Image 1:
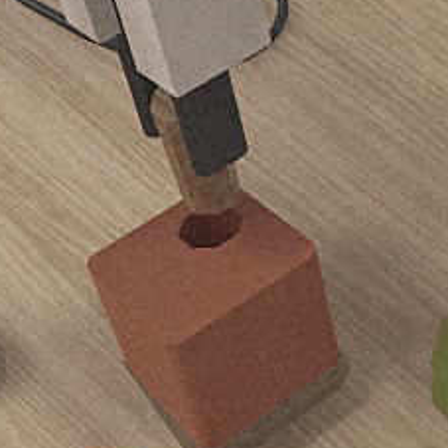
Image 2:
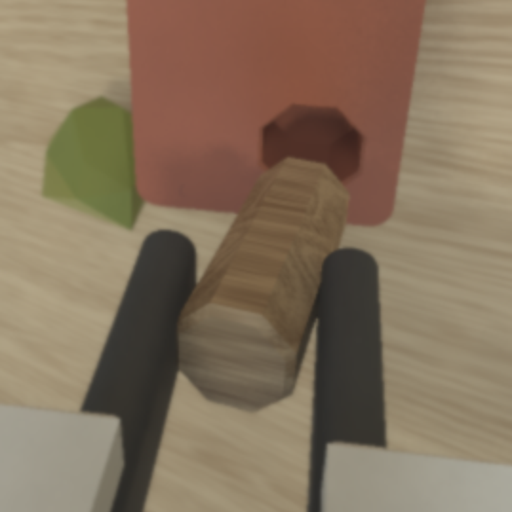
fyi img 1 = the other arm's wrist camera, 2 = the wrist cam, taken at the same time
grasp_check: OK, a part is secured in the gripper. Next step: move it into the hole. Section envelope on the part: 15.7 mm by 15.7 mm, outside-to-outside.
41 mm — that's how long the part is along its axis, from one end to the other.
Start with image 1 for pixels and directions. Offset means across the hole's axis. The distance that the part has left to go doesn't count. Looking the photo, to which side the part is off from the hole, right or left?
Right

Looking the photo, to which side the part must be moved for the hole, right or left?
Left

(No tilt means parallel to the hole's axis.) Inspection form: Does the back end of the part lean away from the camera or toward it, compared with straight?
The back end leans 11° toward the camera.

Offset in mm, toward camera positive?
-0.7 mm

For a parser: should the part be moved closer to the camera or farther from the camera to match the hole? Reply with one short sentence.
It should be moved closer to the camera.

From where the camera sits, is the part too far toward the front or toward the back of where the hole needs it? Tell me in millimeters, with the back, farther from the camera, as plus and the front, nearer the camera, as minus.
+0.7 mm
